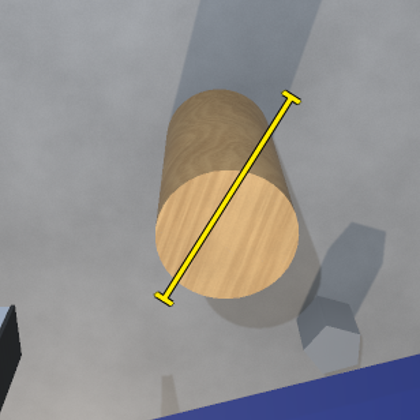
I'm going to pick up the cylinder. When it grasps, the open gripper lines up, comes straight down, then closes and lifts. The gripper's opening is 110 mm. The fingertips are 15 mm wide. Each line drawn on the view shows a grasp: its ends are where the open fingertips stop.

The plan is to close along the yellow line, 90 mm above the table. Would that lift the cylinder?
Yes
